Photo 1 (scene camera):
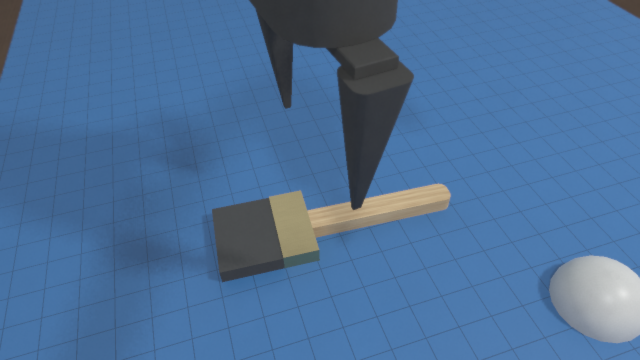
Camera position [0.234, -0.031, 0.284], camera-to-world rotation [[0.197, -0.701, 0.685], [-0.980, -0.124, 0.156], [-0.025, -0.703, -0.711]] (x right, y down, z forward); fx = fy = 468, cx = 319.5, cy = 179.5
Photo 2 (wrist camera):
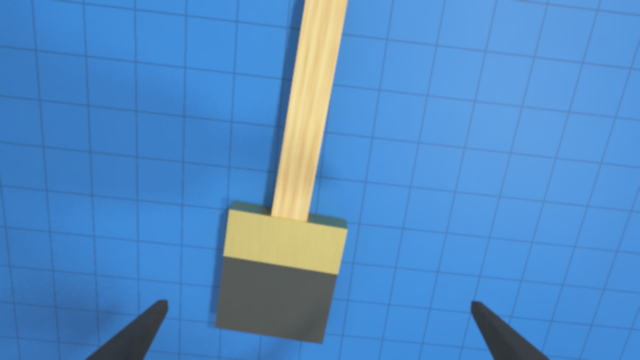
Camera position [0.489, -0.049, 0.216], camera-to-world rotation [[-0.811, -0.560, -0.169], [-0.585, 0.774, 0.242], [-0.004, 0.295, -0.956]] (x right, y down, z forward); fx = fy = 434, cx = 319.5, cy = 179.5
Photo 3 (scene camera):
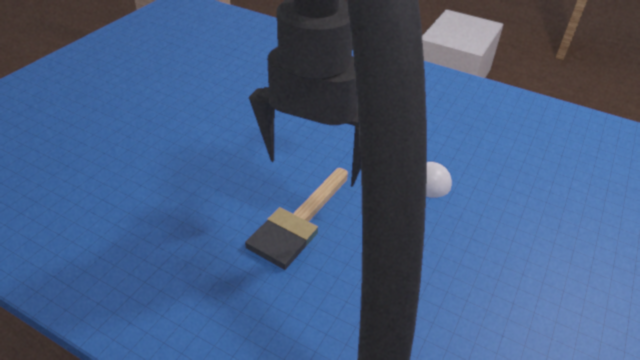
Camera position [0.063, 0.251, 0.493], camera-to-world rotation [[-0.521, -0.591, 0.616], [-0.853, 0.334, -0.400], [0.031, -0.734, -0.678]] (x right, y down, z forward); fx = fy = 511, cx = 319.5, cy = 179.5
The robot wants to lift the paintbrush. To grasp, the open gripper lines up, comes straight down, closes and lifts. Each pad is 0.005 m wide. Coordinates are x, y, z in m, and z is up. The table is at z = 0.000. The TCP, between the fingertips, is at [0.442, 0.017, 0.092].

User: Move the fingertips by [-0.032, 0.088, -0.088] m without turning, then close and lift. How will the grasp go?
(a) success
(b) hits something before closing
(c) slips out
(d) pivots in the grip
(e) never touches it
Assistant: e
